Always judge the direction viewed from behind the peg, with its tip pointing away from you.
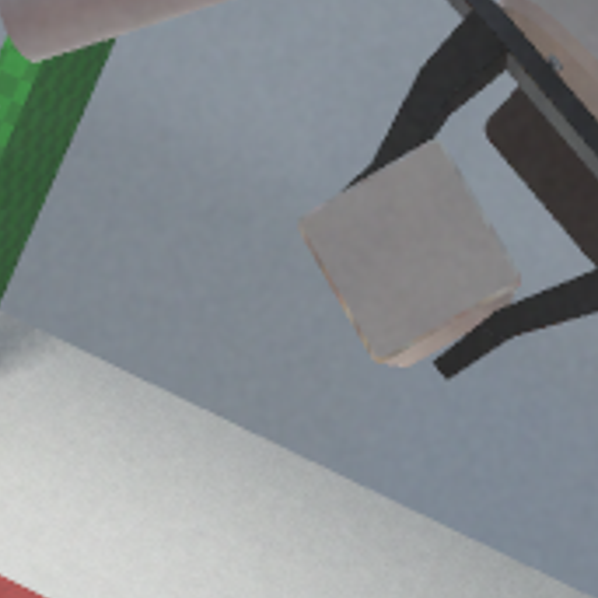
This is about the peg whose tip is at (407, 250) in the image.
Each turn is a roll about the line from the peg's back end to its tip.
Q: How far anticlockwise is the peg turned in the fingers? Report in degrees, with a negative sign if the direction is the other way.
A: 9
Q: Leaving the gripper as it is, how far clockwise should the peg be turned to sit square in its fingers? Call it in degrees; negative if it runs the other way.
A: 9
